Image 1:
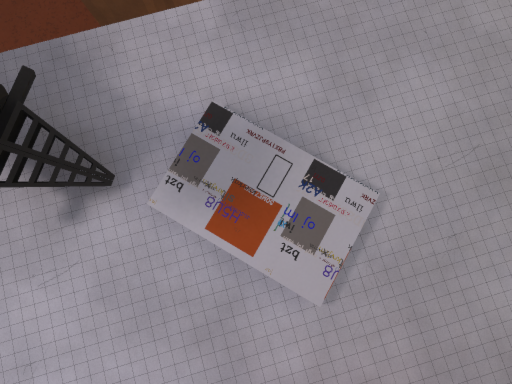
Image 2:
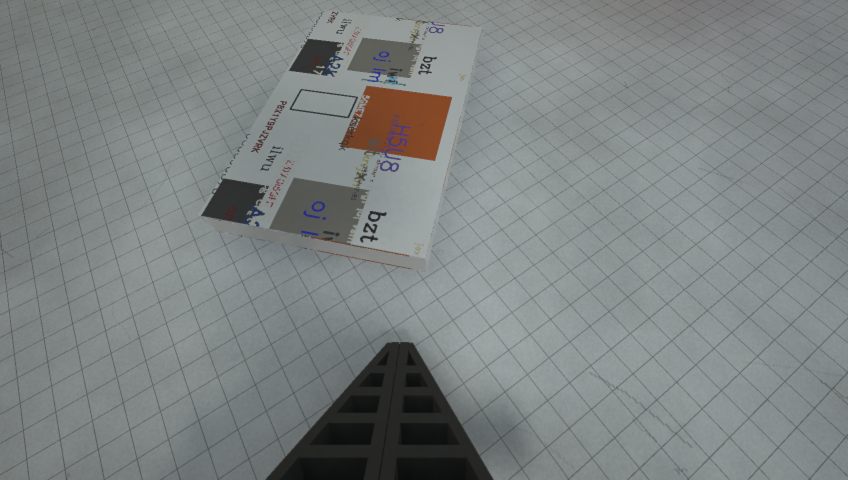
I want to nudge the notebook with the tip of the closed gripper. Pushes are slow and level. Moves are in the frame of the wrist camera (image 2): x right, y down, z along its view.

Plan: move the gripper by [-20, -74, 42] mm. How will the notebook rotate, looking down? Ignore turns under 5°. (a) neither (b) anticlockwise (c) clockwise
a
